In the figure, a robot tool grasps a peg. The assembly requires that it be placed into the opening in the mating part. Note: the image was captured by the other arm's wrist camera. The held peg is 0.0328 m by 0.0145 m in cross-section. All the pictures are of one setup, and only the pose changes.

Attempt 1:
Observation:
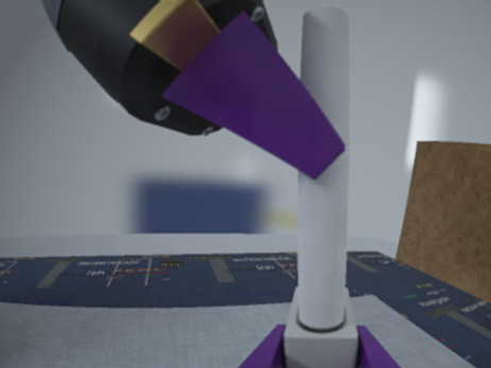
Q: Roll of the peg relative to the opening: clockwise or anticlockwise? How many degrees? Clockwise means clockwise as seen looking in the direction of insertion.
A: 0 degrees
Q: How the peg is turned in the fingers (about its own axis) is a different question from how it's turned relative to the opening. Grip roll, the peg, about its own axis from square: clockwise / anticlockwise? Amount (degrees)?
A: 0 degrees
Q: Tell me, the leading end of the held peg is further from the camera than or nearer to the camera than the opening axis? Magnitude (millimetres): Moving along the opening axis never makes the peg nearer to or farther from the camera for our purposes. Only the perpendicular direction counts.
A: 0 mm
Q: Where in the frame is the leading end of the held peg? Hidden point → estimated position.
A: (321, 307)

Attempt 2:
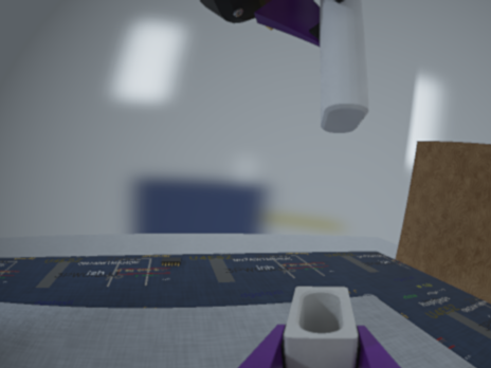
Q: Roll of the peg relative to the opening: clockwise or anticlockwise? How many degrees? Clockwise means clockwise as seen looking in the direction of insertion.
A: 4 degrees anticlockwise
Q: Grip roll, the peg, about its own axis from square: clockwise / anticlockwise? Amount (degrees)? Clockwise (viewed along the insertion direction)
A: 0 degrees
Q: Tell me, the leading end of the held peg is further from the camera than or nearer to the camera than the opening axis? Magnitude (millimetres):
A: 10 mm further
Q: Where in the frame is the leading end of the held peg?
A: (342, 122)

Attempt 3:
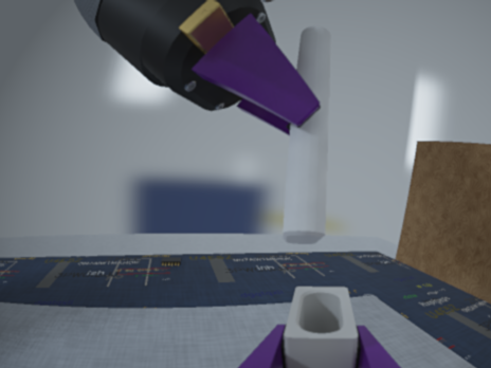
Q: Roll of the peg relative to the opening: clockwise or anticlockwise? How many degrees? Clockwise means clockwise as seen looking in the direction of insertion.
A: 8 degrees anticlockwise
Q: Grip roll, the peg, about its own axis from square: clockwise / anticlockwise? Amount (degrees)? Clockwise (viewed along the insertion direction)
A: 8 degrees anticlockwise
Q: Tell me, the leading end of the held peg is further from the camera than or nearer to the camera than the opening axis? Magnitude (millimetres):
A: 12 mm further
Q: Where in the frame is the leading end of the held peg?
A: (302, 240)
